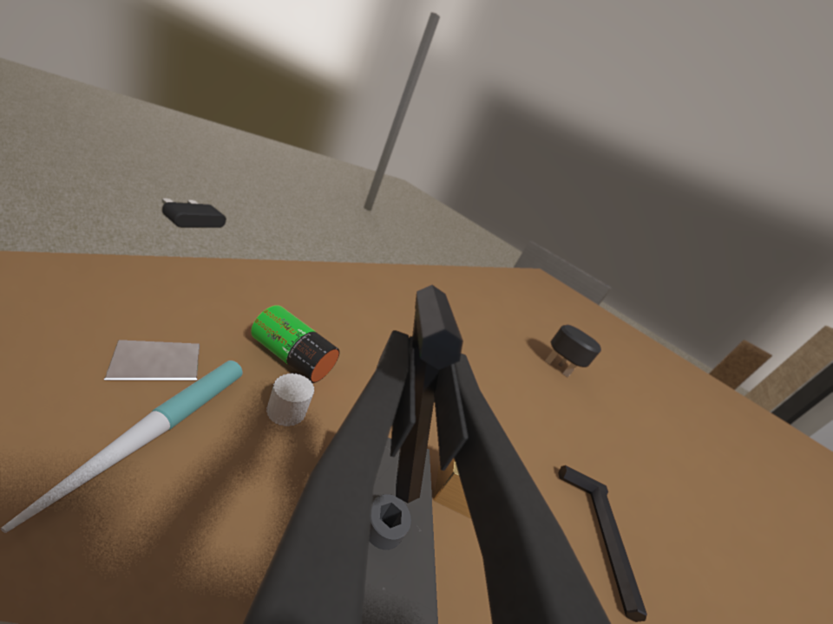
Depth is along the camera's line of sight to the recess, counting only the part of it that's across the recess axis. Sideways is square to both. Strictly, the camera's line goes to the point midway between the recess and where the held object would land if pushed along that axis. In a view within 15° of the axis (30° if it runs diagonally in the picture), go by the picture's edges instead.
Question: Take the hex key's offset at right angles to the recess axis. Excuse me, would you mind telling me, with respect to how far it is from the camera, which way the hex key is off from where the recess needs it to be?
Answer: Too near the camera
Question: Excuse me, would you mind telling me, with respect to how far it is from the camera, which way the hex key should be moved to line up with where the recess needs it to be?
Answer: Farther from the camera
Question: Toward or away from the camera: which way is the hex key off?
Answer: Toward the camera
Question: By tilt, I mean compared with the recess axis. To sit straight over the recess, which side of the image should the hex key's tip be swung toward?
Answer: Left
